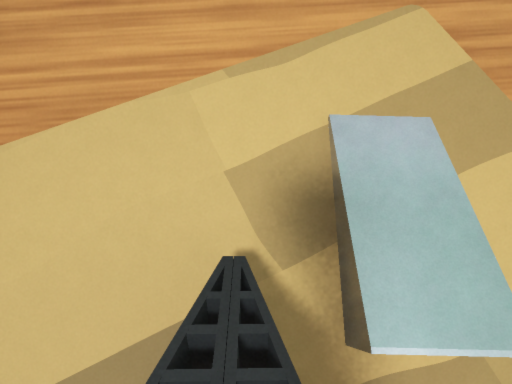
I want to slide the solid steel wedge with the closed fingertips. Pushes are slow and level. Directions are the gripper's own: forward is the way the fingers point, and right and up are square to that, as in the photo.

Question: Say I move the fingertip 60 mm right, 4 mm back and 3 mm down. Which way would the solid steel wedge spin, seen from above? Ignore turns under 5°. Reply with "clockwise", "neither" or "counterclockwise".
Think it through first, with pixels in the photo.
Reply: The push goes from (234, 266) to (387, 278).
In the photo, it goes mostly right.
The center of mass is at (407, 243). Projected to the push's height, it's at (418, 239).
The push's line passes below the center of mass.
Pushing right, below the center of mass, turns it counterclockwise.
Answer: counterclockwise

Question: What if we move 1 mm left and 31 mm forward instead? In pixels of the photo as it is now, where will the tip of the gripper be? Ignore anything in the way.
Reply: (234, 221)
